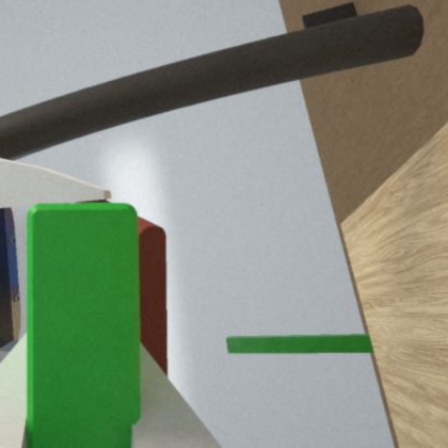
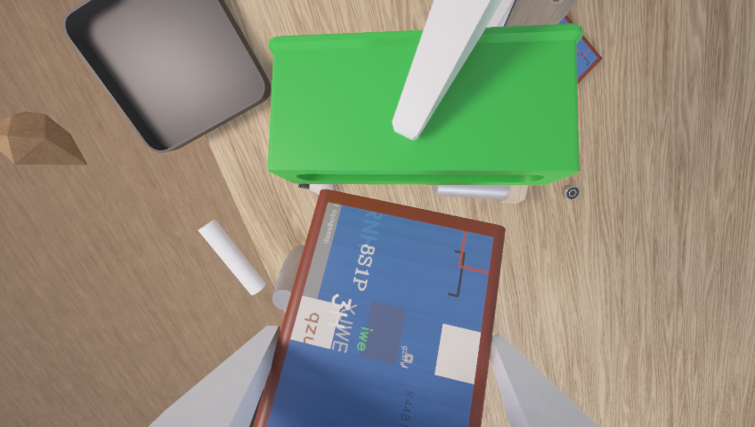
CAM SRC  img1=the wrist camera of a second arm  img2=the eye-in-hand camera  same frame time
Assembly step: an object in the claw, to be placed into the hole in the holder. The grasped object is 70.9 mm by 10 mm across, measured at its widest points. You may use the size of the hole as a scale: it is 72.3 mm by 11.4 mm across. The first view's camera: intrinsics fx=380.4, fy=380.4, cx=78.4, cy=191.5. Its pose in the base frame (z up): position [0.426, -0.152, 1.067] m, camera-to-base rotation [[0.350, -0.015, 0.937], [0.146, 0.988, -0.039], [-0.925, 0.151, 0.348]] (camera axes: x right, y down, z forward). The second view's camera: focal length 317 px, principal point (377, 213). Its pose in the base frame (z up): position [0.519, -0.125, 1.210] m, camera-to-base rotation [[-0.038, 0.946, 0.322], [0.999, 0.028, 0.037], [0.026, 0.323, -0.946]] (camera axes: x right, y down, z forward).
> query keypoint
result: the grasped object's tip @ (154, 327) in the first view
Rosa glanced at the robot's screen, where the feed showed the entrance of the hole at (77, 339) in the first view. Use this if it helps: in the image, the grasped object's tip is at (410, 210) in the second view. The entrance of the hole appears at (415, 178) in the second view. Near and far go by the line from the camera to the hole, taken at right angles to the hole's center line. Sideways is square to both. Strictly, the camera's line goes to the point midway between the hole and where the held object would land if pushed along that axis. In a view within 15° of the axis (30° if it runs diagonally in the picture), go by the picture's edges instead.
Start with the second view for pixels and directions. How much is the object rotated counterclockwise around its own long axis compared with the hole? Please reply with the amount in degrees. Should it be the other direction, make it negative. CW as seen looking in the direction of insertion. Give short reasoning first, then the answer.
Across its tip, its midline runs from (322, 191) to (502, 229)
Matched to the hole, that would run from (323, 193) to (504, 228)
So it's rolled about 4° clockwise
So: -4

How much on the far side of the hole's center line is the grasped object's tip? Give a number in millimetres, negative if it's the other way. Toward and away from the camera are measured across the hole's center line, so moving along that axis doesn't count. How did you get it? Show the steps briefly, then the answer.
The second view: tip at (410, 210), hole at (415, 178)
The first view: tip at (154, 327), hole at (77, 339)
Let g be the gap along the axis, d the offset away from the second view's camera, and s the offset to the right in the second view
s ≈ -1.3 mm
In the second view it looks 12.0 mm out along the axis: 0.98 g + 0.19 d = 12.0
In the first view it looks 26.6 mm across the axis (right is positive): 0.99 d - 0.12 s = 26.6
Solving: g = 7.1 mm, d = 26.7 mm
So: 26.7

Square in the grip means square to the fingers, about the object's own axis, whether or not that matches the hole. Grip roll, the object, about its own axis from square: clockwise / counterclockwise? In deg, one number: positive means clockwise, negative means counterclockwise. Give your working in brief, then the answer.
Across its tip, its midline runs from (322, 191) to (502, 229)
Square in the fingers, that would run from (322, 191) to (502, 229)
So it's rolled about 0°
So: 0

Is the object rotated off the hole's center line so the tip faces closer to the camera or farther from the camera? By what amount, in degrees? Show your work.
If it were straight, the object would be seen about 85° from end-on
It's seen about 74° from end-on
Its rear end leans 85 - 74 = 11° closer to the camera, so its tip points farther from the camera
So: Farther, 11 degrees

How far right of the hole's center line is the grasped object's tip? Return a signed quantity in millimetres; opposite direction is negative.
-1.3

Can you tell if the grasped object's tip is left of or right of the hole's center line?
Left
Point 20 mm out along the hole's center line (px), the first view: (75, 321)
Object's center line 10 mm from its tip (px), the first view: (142, 314)
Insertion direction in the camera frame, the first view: [0.04, -0.05, -1.00]
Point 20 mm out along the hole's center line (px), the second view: (414, 245)
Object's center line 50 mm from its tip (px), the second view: (382, 347)
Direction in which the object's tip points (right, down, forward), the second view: [0.22, -0.94, 0.25]
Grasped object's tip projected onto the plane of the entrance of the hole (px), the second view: (410, 191)
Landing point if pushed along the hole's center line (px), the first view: (159, 334)
